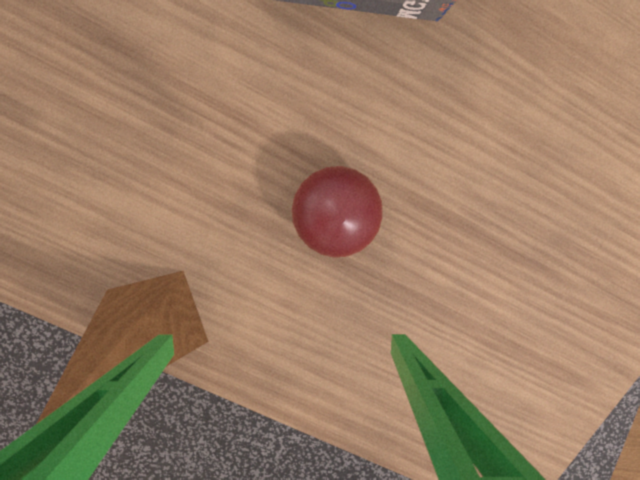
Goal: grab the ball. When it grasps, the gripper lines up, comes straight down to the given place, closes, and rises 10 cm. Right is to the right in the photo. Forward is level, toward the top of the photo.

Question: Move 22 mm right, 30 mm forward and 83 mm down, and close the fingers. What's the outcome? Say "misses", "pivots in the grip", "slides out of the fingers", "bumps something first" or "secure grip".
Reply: slides out of the fingers

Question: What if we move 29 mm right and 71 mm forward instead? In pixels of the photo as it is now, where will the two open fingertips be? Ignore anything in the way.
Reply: (254, 111) and (504, 113)
